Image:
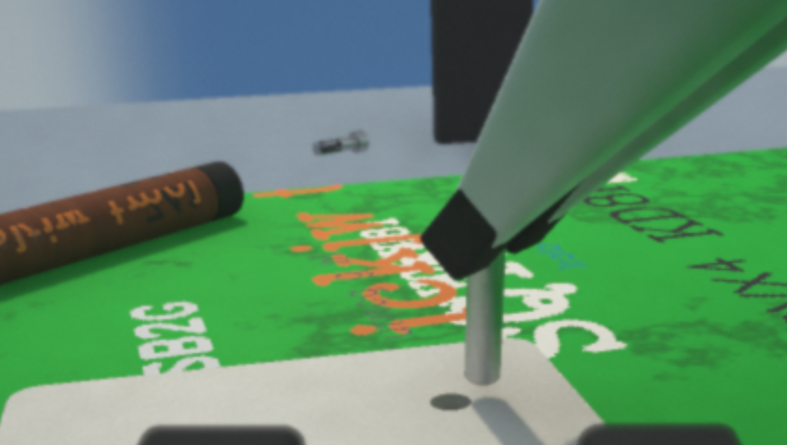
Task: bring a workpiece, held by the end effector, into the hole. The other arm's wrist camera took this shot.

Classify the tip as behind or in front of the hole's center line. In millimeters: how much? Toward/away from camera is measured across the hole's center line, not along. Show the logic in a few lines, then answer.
Tip at x=482, y=380, hole at x=450, y=401
Gap along the axis ≈ 2.8 mm
Pushed straight in, it lands at x=482, y=395
Its miss has a component of 5.6 px away from the viewer
Scale that way ≈ 2.54 px/mm
Offset = 5.6 / 2.54 = 2.2 mm
Answer: behind, 2.2 mm
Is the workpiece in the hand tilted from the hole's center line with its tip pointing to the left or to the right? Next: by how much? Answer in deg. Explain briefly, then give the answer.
Tip at x=482, y=380
10 mm back along its center line: x=484, y=322
If it were straight, that would be at x=482, y=320
The difference has a component of 2.1 px to the right
At about 6.43 px/mm, that's 2.1 / 6.43 = 0.3 mm
Its upper end leans asin(0.3 / 10) = 2° that way, so its tip points to the left
Answer: left, 2°
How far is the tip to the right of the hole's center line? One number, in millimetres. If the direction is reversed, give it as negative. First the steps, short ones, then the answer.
Tip at x=482, y=380, hole at x=450, y=401
Gap along the axis ≈ 2.8 mm
Pushed straight in, it lands at x=482, y=395
Its miss has a component of 31.8 px to the right
Scale that way ≈ 6.26 px/mm
Offset = 31.8 / 6.26 = 5.1 mm
Answer: 5.1
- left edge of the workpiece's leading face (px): x=469, y=379
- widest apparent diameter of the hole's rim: 42 px
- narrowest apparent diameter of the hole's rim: 17 px
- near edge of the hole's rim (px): x=450, y=410
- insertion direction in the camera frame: [0.00, 0.90, 0.43]
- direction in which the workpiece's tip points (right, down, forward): [-0.03, 0.88, 0.47]
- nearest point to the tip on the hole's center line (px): x=450, y=385
